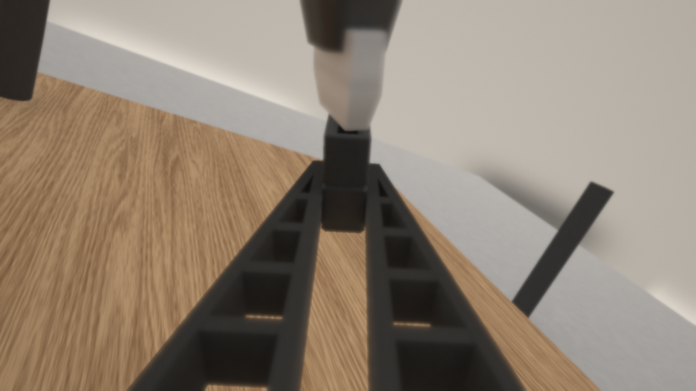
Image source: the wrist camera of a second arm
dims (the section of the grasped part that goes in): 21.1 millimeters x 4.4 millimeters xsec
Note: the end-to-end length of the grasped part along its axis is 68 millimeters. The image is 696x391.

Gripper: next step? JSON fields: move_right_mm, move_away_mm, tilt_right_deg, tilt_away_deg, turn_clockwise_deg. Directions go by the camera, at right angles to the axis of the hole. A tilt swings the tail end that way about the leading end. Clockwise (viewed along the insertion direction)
{"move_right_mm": 1.4, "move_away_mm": 34.6, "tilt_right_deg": 0, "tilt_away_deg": 0, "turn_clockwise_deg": 18}
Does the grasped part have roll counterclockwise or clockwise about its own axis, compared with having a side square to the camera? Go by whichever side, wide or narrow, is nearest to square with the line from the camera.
Counterclockwise
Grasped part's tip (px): x=341, y=115
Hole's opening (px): x=348, y=119
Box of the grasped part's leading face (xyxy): [319, 103, 367, 130]
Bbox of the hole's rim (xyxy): [336, 108, 359, 133]
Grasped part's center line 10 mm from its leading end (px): x=344, y=48
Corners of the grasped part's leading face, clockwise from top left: x=319, y=103, x=338, y=103, x=367, y=129, x=345, y=130
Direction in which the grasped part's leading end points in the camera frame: [-0.05, 0.91, 0.42]
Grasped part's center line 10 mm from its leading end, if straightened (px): x=344, y=48
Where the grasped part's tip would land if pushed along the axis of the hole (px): x=338, y=173
